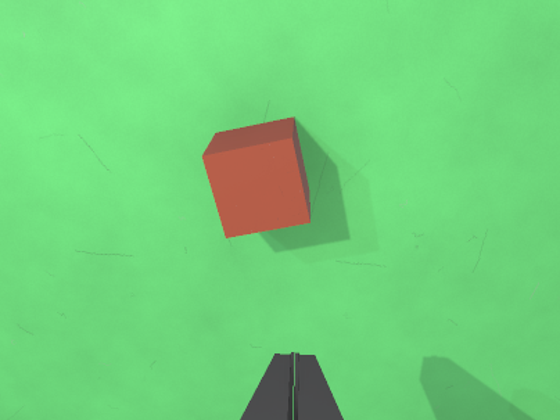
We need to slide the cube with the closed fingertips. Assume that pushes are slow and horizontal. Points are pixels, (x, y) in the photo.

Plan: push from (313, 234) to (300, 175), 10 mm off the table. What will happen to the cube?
It slides, and turns counterclockwise by about 30° (seen from above).
